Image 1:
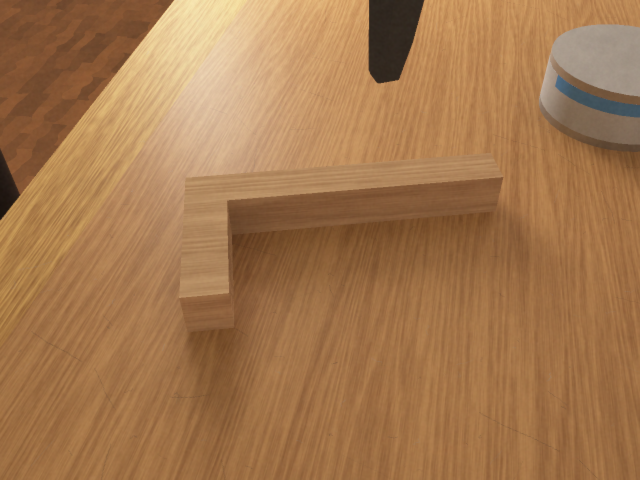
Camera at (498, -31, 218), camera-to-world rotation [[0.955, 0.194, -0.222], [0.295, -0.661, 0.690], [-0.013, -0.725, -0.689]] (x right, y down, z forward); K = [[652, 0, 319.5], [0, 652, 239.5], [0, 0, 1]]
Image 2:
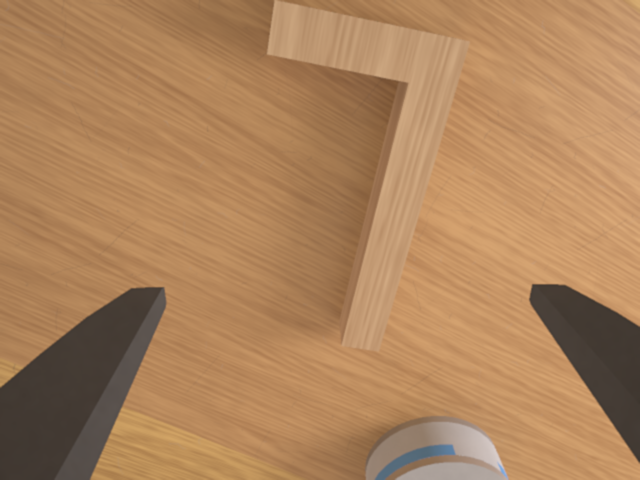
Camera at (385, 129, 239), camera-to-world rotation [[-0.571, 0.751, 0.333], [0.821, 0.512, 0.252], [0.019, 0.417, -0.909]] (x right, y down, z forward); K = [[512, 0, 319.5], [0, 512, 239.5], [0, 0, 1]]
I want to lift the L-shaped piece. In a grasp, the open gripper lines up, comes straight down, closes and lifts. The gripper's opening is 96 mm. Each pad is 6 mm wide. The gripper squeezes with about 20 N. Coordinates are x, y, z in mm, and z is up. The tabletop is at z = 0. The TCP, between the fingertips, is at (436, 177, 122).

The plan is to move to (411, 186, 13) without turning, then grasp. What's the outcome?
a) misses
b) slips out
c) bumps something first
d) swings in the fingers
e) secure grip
e

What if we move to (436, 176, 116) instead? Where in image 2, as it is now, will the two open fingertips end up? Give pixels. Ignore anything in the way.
(171, 282) and (521, 279)

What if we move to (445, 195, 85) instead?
(229, 284) and (507, 282)

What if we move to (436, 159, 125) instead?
(99, 264) and (483, 261)
